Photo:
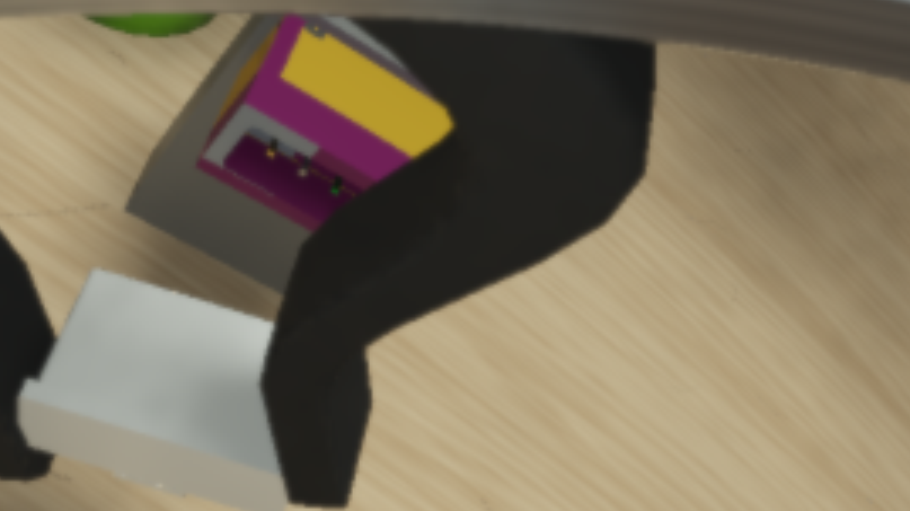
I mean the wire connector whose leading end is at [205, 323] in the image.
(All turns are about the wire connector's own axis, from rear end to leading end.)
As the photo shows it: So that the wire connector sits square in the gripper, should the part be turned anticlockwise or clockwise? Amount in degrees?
Anticlockwise, 20°
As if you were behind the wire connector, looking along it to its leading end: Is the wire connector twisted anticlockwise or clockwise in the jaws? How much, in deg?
Clockwise, 20°
